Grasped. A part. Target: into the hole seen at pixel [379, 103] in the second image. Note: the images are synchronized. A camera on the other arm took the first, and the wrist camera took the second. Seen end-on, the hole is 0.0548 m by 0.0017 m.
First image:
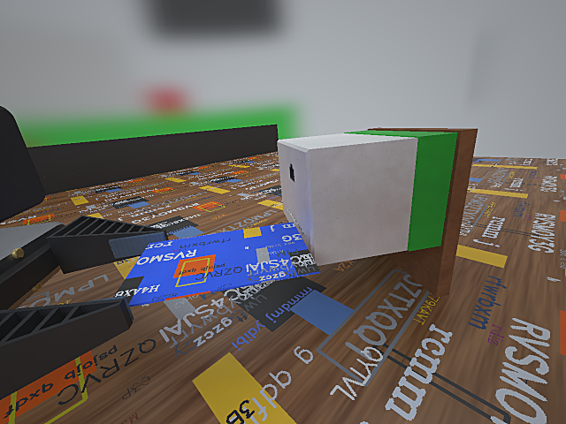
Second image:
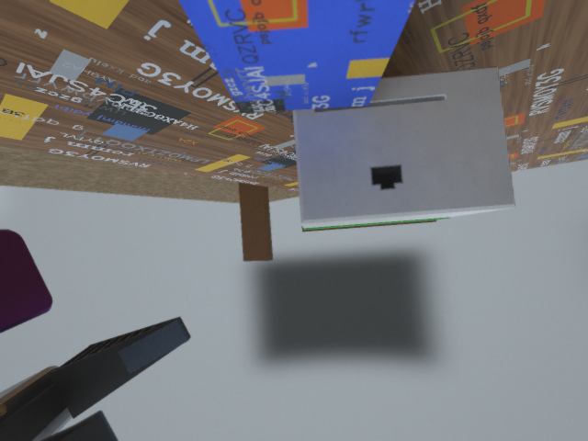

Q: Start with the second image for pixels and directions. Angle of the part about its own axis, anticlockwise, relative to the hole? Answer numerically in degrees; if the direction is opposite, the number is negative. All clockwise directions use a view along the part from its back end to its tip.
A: -2
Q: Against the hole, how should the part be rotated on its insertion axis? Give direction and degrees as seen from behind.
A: Anticlockwise 2°
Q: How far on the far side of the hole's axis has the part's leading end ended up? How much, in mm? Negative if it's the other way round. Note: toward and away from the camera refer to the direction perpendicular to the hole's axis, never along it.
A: -10
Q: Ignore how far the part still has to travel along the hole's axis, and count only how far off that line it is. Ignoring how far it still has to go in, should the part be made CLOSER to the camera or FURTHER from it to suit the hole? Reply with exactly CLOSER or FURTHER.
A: FURTHER
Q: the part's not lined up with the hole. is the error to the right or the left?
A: to the left
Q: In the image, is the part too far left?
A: Yes
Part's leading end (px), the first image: [304, 242]
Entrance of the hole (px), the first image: [295, 220]
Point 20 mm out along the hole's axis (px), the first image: [265, 225]
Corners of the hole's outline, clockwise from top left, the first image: [287, 207], [305, 236], [306, 239], [287, 209]
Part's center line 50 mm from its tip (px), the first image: [207, 258]
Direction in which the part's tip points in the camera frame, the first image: [0.98, -0.14, 0.14]
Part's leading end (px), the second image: [303, 108]
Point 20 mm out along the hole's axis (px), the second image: [393, 76]
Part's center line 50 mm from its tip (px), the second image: [300, 14]
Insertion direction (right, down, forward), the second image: [0.05, 0.06, 1.00]
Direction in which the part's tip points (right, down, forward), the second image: [0.05, 0.06, 1.00]
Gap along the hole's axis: 2 mm
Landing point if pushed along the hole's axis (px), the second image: [304, 111]
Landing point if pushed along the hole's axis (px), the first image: [308, 242]
